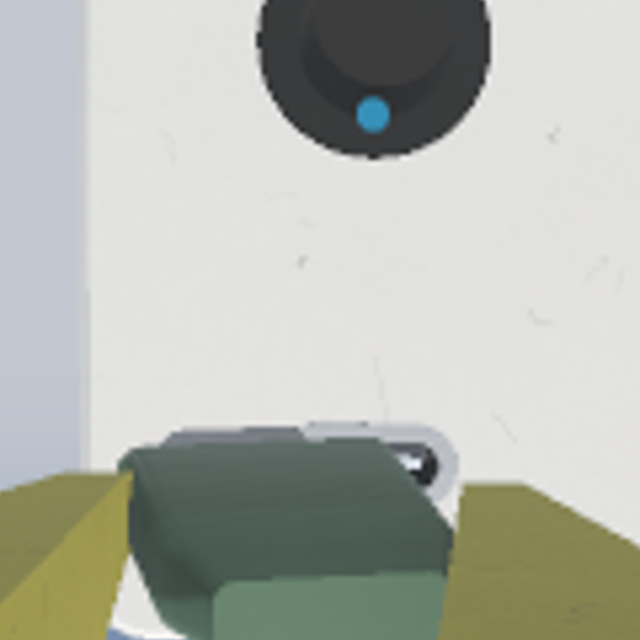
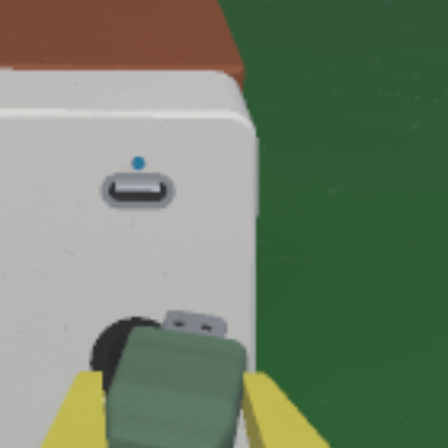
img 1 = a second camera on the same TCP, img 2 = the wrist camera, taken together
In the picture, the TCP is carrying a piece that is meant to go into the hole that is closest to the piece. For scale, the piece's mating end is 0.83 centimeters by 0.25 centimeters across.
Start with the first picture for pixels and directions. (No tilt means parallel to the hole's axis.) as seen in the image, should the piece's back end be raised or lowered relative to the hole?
it should be raised.

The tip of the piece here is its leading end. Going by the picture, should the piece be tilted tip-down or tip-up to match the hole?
tip-down

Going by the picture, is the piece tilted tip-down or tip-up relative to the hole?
tip-up

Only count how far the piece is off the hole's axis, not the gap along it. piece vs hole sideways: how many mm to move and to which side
6.3 mm, right

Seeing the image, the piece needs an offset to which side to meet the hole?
The right

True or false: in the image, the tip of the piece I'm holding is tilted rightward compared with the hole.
False

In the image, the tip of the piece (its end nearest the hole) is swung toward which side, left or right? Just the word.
left

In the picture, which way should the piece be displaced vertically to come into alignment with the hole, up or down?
Down

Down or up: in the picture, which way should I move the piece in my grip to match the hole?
down

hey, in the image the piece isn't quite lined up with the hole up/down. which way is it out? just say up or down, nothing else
up
